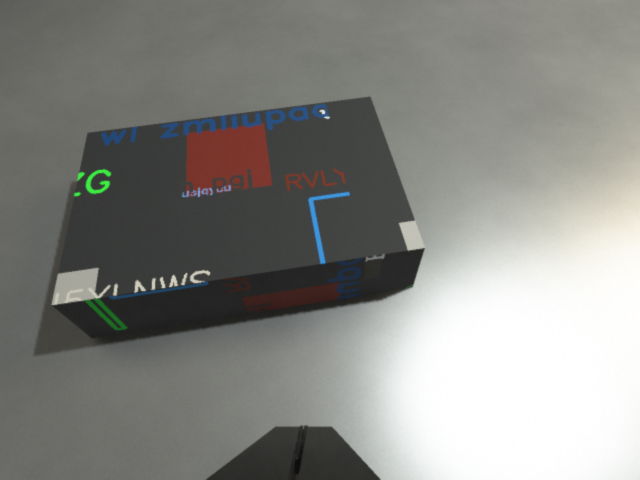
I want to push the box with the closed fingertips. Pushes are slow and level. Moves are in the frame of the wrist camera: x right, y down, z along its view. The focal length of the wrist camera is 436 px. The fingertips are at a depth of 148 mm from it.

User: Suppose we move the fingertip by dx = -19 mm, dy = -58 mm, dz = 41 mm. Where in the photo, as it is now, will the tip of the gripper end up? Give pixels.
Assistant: [263, 256]

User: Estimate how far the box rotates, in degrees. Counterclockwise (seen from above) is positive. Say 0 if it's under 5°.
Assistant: 0
